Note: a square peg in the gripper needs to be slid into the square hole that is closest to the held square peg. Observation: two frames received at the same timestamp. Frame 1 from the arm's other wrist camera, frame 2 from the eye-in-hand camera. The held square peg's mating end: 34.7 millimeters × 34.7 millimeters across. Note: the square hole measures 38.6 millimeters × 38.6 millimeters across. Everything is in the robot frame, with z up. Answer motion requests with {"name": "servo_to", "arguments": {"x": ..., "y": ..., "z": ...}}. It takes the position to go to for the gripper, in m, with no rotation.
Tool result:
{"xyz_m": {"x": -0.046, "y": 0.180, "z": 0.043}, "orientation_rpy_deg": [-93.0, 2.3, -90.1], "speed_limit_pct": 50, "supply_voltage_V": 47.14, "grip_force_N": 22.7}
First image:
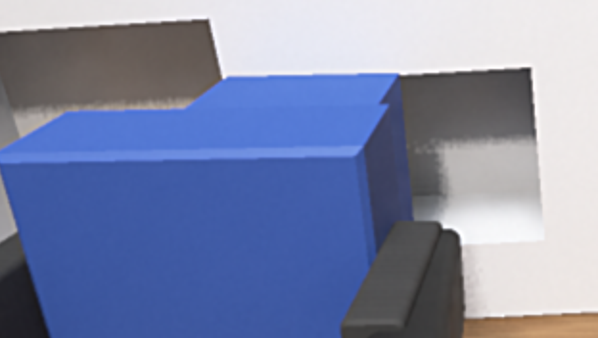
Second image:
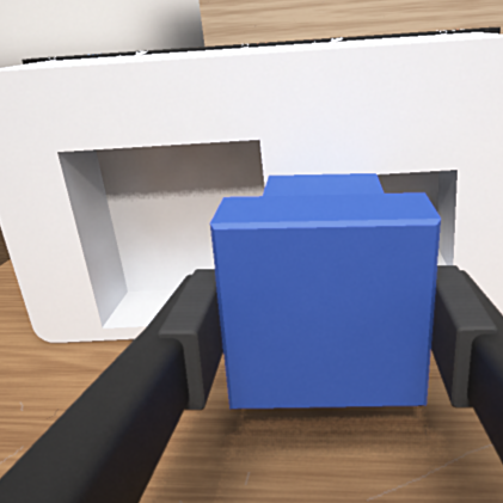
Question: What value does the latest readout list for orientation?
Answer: [-93.0, 2.3, -90.1]
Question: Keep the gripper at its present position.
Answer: {"name": "servo_to", "arguments": {"x": -0.046, "y": 0.180, "z": 0.043}}
